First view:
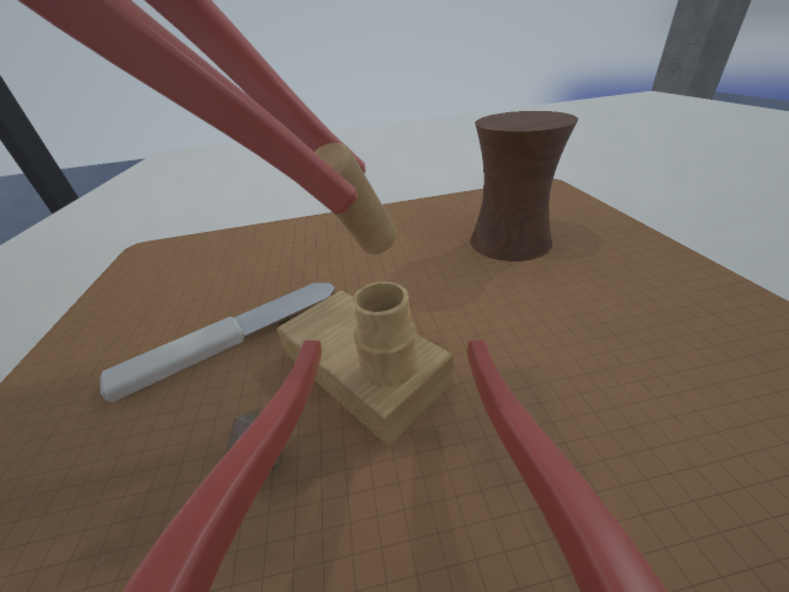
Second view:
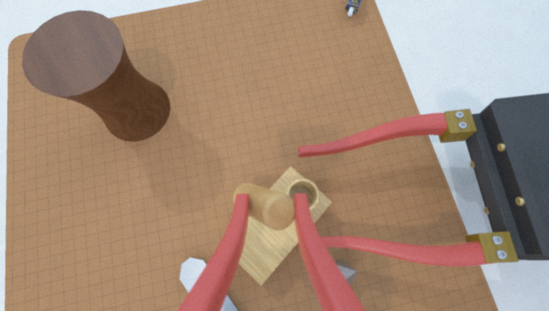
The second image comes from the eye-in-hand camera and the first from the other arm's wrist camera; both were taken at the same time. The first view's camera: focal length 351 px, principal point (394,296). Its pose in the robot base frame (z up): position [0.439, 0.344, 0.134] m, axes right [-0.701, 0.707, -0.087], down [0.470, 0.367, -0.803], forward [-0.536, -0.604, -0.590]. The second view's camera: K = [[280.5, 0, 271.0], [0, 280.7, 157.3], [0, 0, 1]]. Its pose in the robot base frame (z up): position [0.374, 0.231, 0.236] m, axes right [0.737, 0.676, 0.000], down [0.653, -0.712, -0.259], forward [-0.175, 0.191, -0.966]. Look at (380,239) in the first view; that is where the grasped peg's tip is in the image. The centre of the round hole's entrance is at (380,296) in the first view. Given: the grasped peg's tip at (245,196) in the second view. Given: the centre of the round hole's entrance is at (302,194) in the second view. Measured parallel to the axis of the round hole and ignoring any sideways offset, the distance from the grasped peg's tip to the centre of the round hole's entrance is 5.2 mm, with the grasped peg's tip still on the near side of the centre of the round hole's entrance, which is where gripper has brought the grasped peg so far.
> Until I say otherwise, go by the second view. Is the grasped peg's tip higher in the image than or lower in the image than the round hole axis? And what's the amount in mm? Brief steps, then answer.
Lower end at (245,196), round hole at (302,194)
Gap along the axis ≈ 5.2 mm
Pushed straight in, it lands at (246,197)
Its miss has a component of 3.1 px down in the image
Scale that way ≈ 1.58 px/mm
Offset = 3.1 / 1.58 = 2.0 mm
=> 2.0 mm lower
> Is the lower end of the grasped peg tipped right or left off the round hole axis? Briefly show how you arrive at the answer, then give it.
Lower end at (245,196)
30 mm back along its center line: (265,205)
If it were straight, that would be at (240,189)
The difference has a component of 24.9 px right
At about 1.93 px/mm, that's 24.9 / 1.93 = 12.9 mm
Its back end leans asin(12.9 / 30) = 25° that way, so its lower end points left
=> Left
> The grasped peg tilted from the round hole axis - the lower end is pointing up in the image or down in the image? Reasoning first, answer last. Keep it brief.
Lower end at (245,196)
30 mm back along its center line: (265,205)
If it were straight, that would be at (240,189)
The difference has a component of 15.0 px down in the image
At about 1.94 px/mm, that's 15.0 / 1.94 = 7.7 mm
Its back end leans asin(7.7 / 30) = 15° that way, so its lower end points up in the image
=> Up
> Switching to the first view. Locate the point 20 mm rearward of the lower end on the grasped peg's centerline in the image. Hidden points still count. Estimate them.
(361,211)
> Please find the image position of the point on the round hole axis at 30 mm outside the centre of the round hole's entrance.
(369,222)
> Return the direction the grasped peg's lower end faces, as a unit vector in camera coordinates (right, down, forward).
[0.35, 0.43, 0.83]
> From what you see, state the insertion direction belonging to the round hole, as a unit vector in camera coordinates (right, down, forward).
[0.09, 0.80, 0.59]
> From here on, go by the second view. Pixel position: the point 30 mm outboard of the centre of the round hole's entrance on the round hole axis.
(309,187)
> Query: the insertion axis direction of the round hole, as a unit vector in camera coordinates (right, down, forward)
[0.00, 0.26, 0.97]
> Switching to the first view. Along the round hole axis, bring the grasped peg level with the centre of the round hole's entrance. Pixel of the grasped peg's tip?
(381,250)
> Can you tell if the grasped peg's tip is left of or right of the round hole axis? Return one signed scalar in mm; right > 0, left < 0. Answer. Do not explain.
3.0
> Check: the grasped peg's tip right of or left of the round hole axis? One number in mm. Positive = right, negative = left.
3.0
